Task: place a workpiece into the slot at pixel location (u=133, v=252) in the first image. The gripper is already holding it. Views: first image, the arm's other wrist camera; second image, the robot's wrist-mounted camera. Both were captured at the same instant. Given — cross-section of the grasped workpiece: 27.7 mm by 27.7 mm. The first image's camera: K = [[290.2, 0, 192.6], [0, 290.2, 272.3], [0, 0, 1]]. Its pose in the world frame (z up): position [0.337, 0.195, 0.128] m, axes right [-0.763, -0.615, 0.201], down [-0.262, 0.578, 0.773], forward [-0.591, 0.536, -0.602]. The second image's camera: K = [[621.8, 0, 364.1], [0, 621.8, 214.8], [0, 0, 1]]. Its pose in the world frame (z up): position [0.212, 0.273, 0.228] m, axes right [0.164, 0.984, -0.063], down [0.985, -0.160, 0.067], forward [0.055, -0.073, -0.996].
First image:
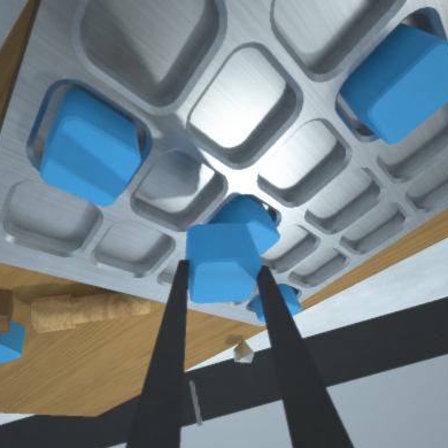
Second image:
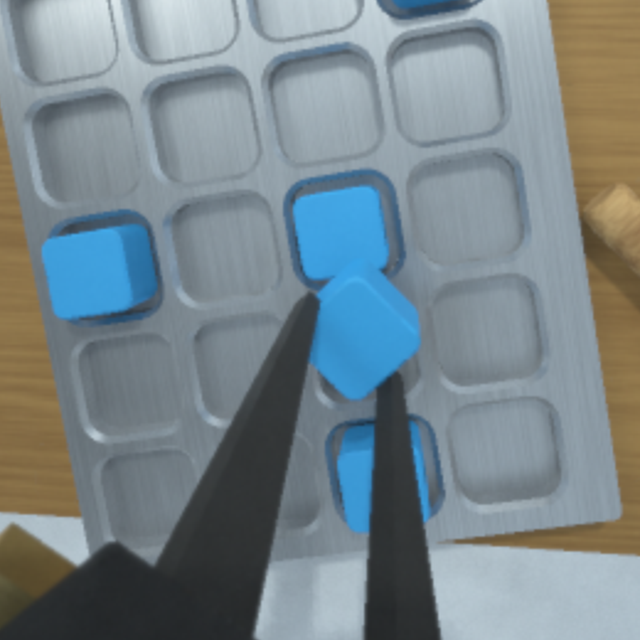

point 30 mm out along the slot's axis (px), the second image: x=501, y=360
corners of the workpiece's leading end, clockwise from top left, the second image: x=301, y=311, x=361, y=255, x=419, y=315, x=359, y=369
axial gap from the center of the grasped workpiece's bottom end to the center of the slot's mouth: 22 mm
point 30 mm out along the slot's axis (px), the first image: x=138, y=297
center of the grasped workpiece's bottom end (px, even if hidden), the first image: x=215, y=246
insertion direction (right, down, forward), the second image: [0.06, -0.07, 1.00]
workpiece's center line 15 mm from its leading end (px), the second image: x=357, y=331
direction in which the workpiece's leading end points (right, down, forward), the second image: [0.05, -0.17, 0.98]
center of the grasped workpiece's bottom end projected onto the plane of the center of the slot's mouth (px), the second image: x=364, y=299
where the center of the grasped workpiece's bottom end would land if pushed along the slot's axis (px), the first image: x=204, y=215

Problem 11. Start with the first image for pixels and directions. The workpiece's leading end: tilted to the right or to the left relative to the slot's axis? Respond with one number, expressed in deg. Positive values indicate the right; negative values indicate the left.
4

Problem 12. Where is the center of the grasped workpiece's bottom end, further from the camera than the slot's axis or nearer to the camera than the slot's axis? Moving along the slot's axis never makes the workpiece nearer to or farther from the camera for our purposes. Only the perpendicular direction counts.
nearer

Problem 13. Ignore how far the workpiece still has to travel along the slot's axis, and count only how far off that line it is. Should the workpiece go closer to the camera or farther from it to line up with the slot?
Farther
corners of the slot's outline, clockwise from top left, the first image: x=119, y=218, x=178, y=242, x=144, y=278, x=88, y=262

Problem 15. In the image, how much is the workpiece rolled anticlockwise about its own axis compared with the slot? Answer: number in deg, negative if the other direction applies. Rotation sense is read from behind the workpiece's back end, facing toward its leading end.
34

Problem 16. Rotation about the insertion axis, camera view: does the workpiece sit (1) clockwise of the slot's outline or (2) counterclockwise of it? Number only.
2
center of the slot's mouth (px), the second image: x=488, y=334

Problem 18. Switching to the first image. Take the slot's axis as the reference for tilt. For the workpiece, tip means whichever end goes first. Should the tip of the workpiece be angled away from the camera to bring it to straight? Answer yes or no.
no

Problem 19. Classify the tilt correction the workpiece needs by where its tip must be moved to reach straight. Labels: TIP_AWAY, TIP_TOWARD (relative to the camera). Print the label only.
TIP_TOWARD
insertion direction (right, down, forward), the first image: [-0.20, -0.77, 0.60]
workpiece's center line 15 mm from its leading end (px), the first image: x=221, y=269
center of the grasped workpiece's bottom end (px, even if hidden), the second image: x=360, y=313

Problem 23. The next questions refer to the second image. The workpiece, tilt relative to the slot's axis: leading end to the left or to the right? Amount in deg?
1° left
